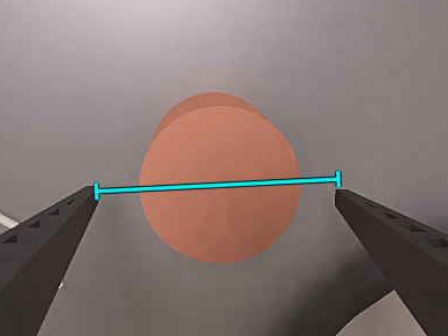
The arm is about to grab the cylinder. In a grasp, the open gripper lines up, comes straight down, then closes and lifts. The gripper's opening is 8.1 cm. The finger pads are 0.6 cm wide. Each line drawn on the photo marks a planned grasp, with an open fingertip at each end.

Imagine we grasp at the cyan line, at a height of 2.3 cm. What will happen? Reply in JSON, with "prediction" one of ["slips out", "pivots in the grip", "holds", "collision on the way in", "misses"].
{"prediction": "holds"}
